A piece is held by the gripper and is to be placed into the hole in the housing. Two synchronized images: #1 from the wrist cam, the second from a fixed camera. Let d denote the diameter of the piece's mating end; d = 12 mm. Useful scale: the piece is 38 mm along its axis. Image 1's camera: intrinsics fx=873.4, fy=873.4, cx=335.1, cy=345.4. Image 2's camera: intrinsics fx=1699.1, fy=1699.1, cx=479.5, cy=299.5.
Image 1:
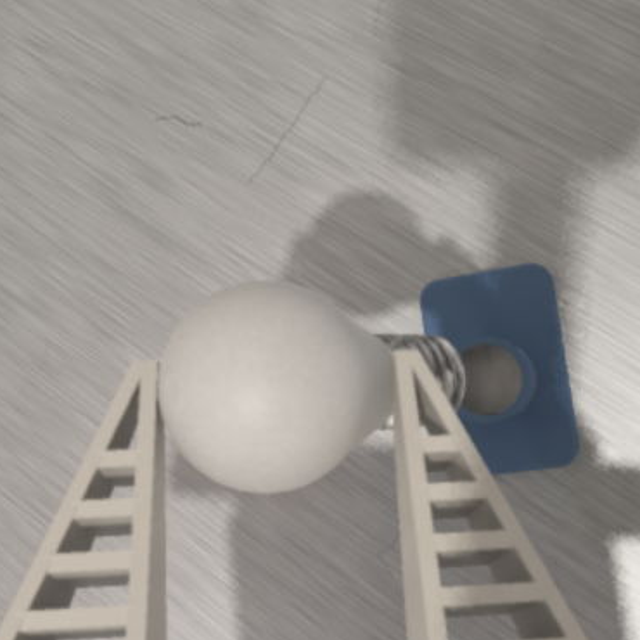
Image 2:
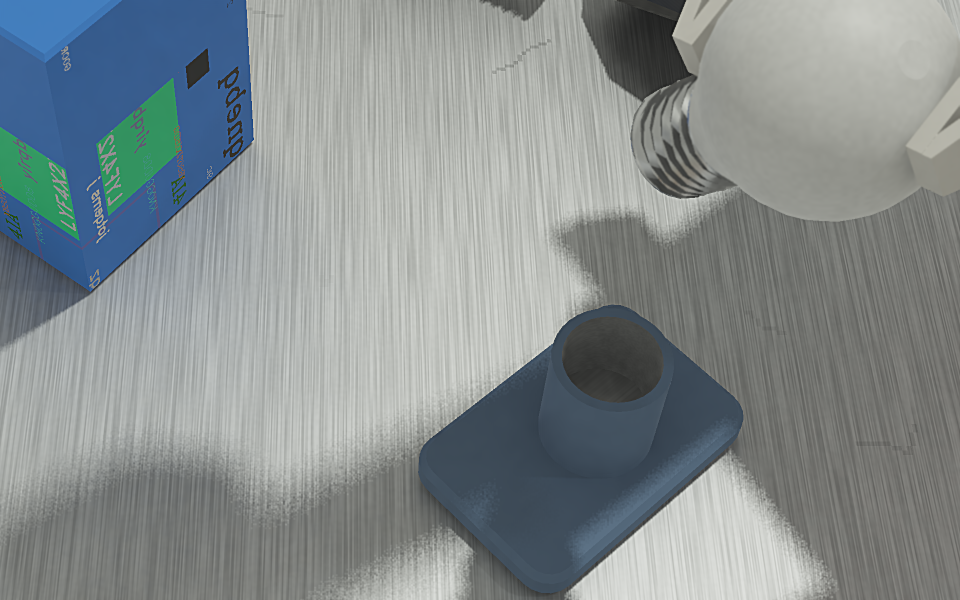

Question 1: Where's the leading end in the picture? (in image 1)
(433, 379)
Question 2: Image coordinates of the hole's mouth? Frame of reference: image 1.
(485, 379)
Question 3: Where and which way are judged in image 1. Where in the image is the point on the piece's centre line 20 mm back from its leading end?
(310, 384)
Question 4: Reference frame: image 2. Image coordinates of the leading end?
(678, 143)
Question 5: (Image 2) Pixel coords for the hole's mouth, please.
(612, 358)
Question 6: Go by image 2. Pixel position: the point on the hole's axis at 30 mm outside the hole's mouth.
(650, 208)
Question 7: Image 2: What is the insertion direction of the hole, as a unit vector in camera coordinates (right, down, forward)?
[-0.07, 0.57, 0.82]
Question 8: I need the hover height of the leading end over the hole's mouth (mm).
42.0
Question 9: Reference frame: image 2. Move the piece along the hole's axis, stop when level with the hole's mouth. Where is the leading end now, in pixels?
(620, 365)
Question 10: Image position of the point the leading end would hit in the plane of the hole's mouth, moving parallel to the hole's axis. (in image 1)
(477, 380)
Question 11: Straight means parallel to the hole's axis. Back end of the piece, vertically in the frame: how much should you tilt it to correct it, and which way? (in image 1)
2°, up
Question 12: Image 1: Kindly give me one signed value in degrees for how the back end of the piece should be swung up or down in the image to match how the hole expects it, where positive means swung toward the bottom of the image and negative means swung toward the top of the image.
-2°
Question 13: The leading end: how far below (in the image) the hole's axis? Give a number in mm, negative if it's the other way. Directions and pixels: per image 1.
0.2
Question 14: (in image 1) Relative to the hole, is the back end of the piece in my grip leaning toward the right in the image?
No
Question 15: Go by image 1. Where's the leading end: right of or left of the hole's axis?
Left
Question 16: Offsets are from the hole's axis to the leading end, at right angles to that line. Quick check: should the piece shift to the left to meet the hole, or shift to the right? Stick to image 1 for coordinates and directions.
It should shift to the right.
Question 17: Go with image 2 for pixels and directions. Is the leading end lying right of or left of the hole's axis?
Right
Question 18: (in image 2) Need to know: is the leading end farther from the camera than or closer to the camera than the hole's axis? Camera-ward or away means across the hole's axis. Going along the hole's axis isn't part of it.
Closer
